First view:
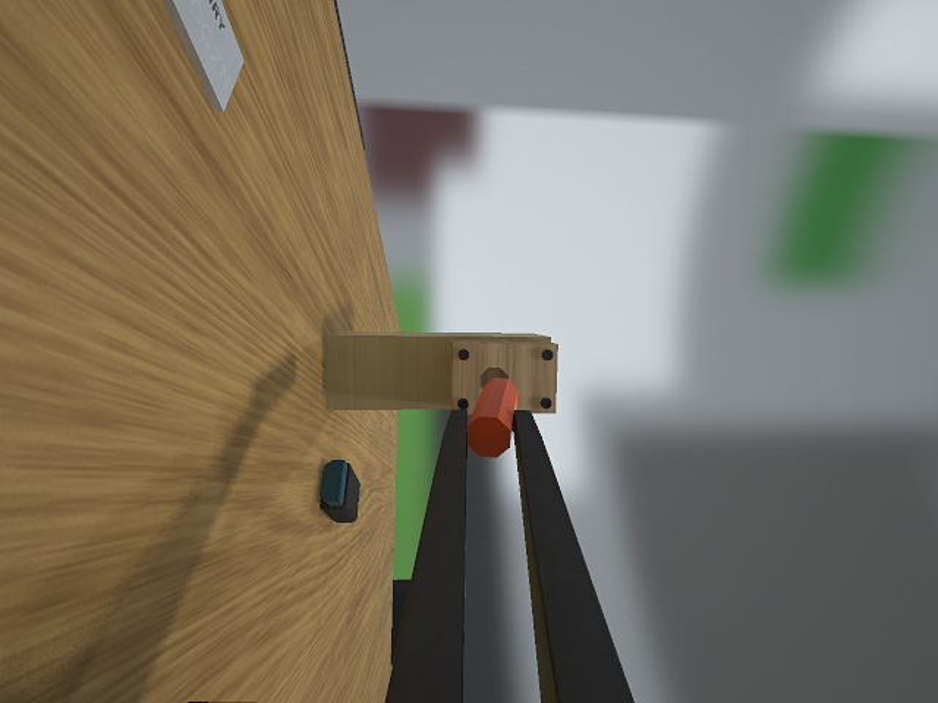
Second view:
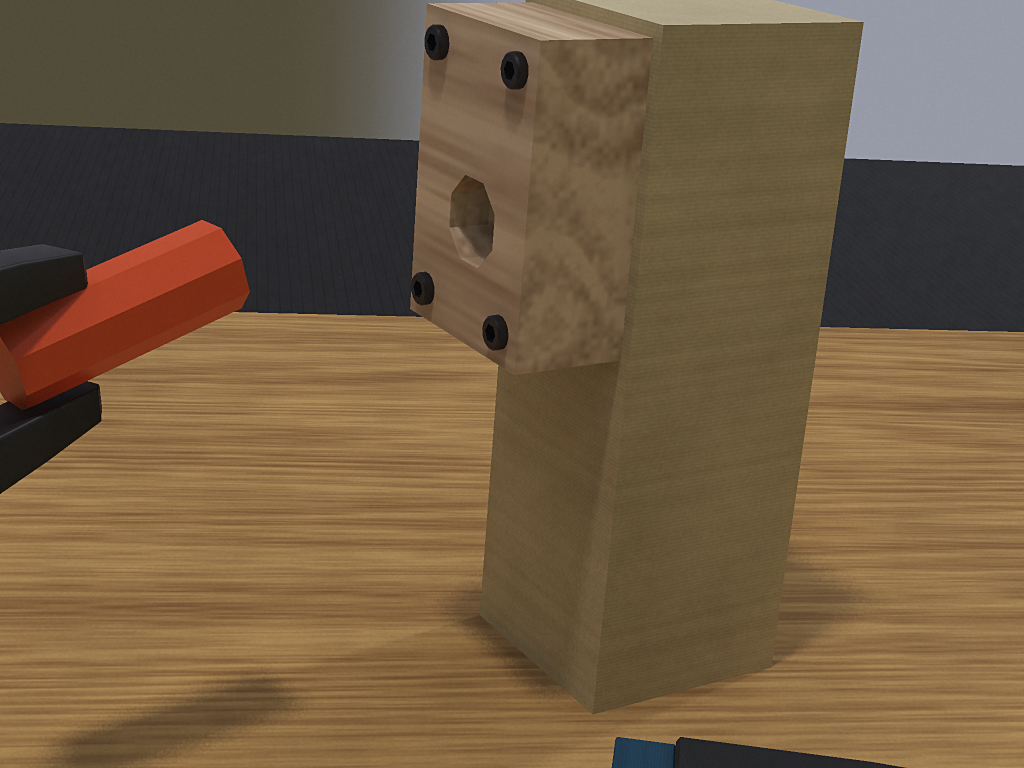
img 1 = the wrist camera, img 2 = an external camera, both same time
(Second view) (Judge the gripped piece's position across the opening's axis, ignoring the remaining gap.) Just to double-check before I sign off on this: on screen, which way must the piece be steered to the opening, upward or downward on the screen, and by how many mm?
Upward, 3.3 mm

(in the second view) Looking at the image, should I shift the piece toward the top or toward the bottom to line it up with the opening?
Shift it toward the top of the image.

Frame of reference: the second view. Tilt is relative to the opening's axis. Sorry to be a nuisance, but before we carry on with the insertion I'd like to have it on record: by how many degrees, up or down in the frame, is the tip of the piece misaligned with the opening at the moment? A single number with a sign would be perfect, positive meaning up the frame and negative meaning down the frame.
+17.4°

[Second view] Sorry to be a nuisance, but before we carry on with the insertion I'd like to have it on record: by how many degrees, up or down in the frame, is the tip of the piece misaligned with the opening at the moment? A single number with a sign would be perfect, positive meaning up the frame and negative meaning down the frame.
+17.4°

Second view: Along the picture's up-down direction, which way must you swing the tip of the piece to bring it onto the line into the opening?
Downward

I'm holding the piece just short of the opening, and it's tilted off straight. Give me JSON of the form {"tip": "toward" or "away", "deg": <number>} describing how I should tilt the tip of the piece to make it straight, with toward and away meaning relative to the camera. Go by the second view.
{"tip": "toward", "deg": 4.4}

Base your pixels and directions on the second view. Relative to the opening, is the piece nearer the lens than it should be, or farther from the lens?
Farther
